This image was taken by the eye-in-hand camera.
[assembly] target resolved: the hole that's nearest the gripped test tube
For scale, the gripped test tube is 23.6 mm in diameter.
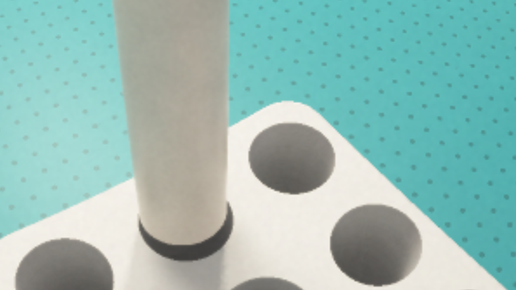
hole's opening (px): [185, 219]
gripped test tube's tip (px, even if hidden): [182, 212]
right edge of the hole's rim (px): [233, 218]
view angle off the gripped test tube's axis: 36 degrees
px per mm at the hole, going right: 3.7
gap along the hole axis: 3 mm
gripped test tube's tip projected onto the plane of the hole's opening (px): [183, 217]
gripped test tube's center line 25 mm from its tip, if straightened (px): [182, 166]

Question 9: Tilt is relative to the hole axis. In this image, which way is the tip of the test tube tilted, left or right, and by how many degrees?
Right, 2 degrees

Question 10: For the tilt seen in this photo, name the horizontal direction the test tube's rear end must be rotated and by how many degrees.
Right, 2°

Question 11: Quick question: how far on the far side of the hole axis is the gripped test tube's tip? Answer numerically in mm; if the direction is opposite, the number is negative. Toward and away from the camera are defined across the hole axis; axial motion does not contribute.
1

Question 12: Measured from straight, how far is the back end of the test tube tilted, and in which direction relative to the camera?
9°, away from the camera

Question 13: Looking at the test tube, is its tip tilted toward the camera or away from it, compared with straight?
toward
